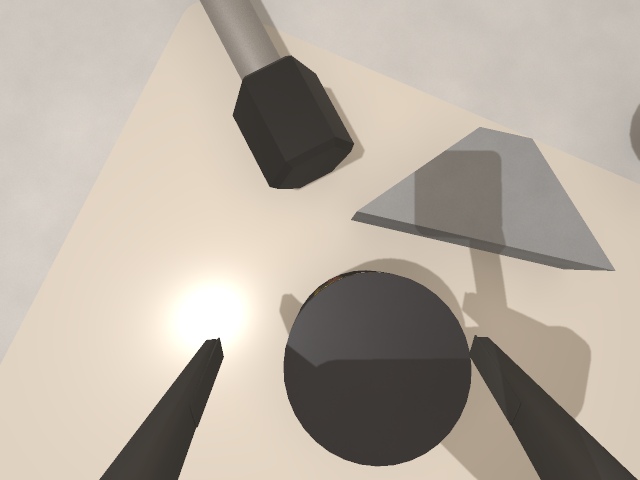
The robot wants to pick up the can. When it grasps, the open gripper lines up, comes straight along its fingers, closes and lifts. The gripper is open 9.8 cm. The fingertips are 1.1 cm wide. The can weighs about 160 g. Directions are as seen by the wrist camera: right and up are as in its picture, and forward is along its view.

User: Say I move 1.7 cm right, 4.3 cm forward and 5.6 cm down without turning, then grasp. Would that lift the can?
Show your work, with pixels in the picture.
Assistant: Open fingertips: (280, 422) and (461, 420)
Their height above the table: 0.6 cm
Way in: clear.
The fingers overlap it by 1.6 cm from their tips.
They only catch its edge, so the first finger pushes it aside.
Answer: No

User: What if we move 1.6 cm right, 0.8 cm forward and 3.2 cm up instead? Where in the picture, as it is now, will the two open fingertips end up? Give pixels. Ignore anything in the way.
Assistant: (265, 264) and (498, 262)

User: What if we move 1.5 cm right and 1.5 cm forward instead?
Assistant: (267, 334) and (487, 332)

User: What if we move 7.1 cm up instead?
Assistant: (222, 167) and (471, 165)

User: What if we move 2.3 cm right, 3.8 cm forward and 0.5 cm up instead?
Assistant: (290, 310) and (477, 308)
